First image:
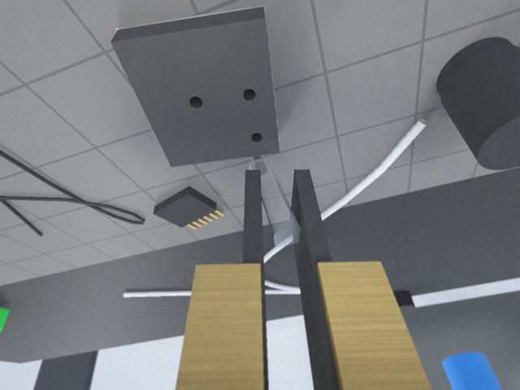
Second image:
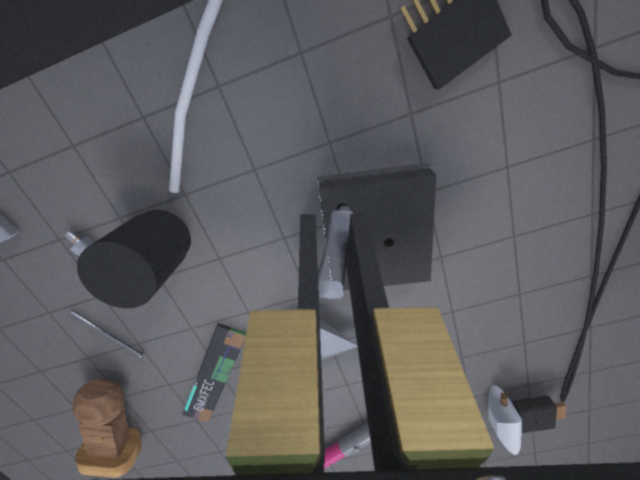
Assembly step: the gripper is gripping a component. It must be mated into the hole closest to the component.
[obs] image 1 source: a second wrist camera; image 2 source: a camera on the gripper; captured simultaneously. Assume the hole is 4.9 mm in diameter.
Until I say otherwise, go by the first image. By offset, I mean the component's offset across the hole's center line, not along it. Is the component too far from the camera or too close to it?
Too far from the camera, by 3 mm.

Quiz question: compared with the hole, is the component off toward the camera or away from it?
Away from it

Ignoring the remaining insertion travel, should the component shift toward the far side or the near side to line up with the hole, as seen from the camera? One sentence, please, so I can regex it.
It should shift toward the near side.

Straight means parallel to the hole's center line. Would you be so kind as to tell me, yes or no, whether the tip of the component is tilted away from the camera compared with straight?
Yes

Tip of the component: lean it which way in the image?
Right
